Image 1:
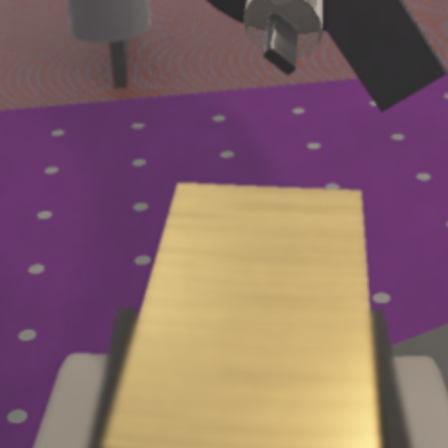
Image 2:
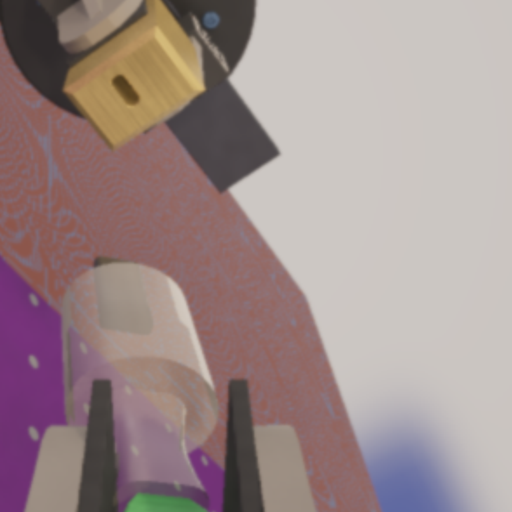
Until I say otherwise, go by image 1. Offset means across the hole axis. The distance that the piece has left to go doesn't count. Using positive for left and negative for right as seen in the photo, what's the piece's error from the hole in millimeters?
+3 mm

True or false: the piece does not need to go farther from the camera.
True

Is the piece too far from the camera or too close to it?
Too far from the camera, by 2 mm.

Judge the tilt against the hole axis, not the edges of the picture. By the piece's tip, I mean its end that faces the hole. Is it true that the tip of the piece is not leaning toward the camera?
Yes
